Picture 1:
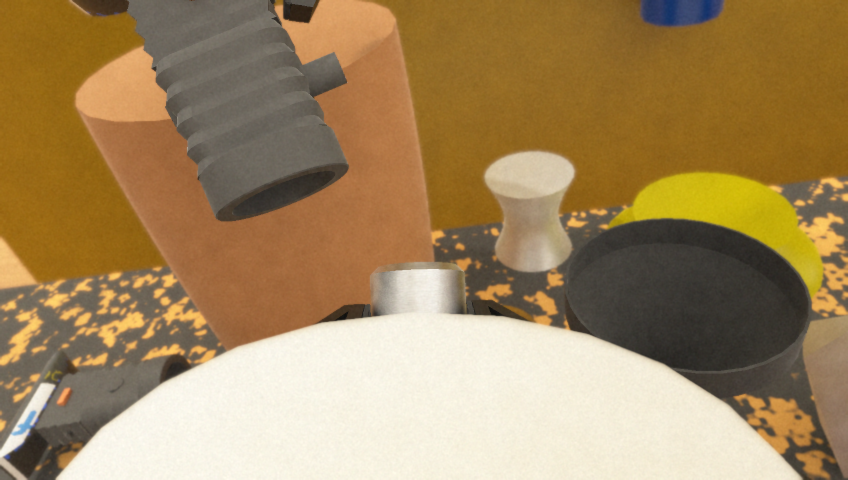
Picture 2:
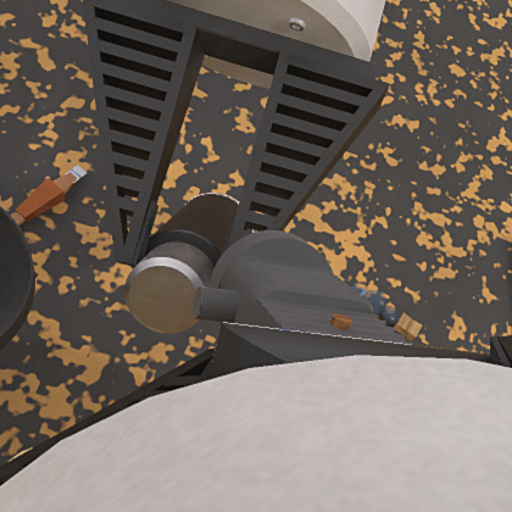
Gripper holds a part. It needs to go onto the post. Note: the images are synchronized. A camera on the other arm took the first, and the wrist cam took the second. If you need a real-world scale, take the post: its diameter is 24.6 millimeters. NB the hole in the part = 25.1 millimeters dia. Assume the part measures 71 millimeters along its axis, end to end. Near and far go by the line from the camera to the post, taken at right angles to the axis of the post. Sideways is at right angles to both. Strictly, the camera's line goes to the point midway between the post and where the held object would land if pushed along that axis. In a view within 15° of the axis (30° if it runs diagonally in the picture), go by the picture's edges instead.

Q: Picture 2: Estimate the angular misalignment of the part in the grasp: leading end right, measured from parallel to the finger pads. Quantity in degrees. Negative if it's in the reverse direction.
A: -23

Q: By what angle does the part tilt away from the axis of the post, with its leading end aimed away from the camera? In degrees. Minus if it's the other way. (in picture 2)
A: 13

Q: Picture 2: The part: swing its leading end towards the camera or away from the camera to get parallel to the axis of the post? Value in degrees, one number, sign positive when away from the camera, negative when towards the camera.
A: -13

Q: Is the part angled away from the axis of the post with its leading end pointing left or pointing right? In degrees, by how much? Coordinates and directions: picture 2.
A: 19° left

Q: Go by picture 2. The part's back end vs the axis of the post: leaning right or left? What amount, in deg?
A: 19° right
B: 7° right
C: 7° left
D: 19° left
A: A

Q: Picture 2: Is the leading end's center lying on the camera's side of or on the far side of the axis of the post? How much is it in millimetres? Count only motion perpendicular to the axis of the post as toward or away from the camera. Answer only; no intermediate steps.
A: 25.3 mm to the camera's side

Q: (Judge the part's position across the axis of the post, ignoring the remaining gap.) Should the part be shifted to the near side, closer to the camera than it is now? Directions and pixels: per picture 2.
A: No
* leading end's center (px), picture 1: (285, 193)
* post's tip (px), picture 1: (417, 266)
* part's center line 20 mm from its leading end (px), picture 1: (250, 115)
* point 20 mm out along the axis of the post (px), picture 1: (414, 191)
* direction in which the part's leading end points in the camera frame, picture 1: [0.40, 0.92, -0.02]
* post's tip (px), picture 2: (163, 298)
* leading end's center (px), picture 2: (268, 288)
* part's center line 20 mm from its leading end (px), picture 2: (290, 312)
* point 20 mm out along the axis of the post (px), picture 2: (143, 324)
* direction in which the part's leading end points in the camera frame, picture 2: [-0.39, -0.30, 0.87]
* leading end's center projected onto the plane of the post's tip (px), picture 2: (275, 270)
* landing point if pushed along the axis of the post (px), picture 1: (284, 262)
